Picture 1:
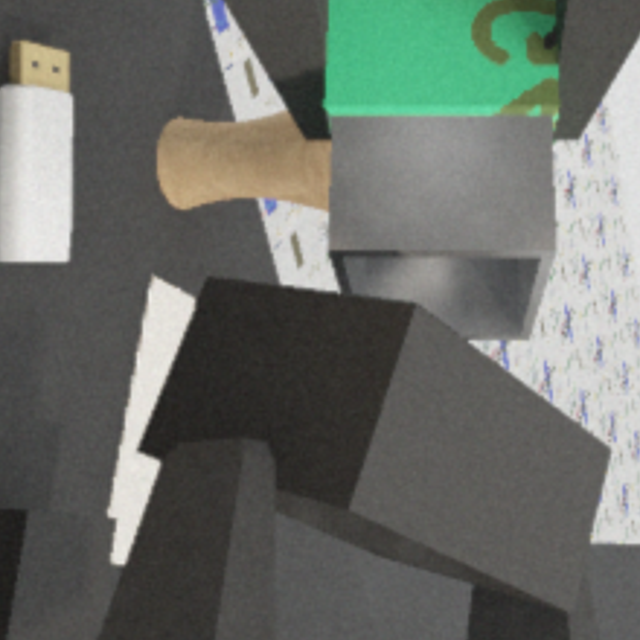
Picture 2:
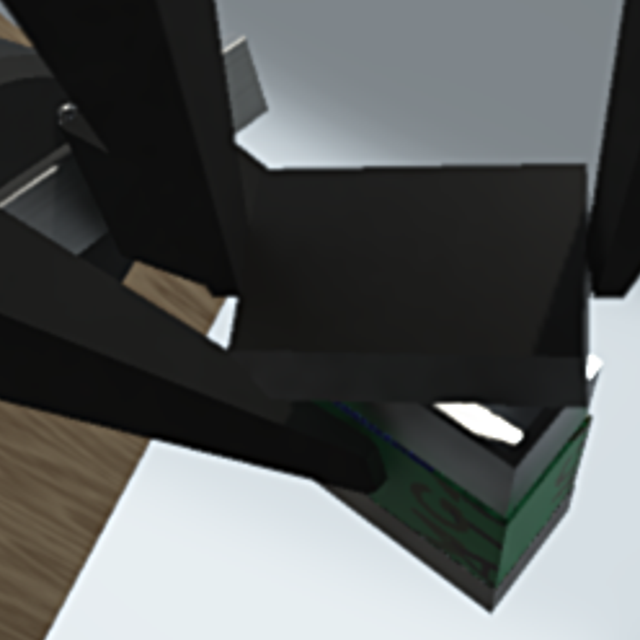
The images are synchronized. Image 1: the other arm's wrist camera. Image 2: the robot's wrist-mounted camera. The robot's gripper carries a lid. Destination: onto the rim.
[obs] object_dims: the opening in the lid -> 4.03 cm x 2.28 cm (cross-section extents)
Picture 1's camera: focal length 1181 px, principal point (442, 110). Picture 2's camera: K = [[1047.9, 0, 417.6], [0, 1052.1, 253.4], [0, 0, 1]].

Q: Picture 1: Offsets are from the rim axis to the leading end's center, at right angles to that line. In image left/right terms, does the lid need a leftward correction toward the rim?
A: No
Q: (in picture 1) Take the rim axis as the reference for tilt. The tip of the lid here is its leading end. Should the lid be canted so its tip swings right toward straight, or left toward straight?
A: Left
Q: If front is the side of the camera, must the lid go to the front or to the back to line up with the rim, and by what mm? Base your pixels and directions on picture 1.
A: To the back, 1.4 mm.
